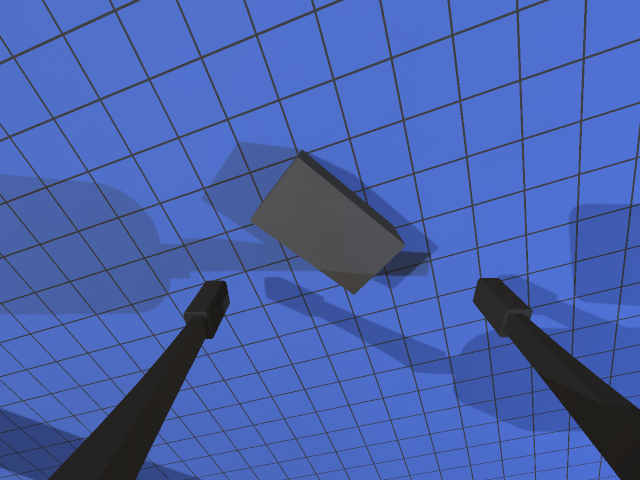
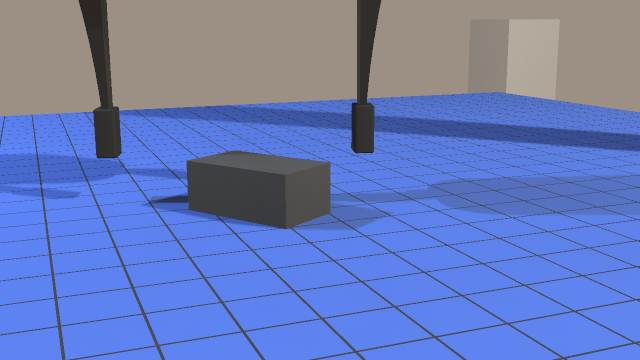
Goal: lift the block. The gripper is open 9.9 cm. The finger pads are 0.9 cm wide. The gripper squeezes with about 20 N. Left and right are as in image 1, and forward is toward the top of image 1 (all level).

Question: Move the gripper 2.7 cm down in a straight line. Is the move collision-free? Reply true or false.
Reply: false
